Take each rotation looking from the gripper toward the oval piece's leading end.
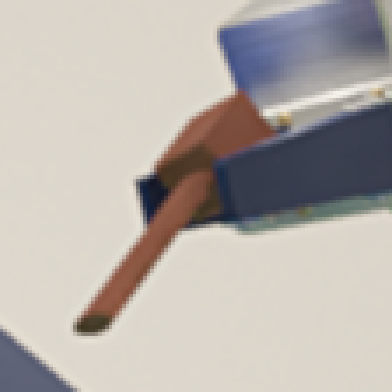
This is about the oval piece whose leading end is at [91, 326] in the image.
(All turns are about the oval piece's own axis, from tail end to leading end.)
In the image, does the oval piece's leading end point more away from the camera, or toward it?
toward
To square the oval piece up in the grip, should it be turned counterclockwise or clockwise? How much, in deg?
counterclockwise, 13°
